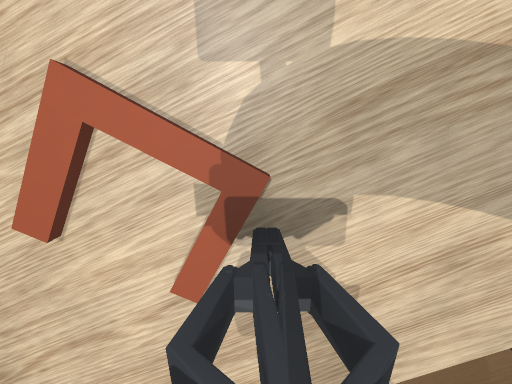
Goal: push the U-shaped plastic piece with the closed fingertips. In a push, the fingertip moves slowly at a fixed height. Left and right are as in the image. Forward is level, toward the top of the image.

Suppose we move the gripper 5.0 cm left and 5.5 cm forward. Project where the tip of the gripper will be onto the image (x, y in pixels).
(192, 169)

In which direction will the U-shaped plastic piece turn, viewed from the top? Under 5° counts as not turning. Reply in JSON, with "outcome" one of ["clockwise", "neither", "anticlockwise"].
{"outcome": "anticlockwise"}

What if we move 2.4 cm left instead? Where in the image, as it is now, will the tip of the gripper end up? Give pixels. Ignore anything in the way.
(233, 242)

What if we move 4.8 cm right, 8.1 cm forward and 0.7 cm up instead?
(348, 127)

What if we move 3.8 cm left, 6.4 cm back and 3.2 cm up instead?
(211, 351)

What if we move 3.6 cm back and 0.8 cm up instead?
(266, 289)
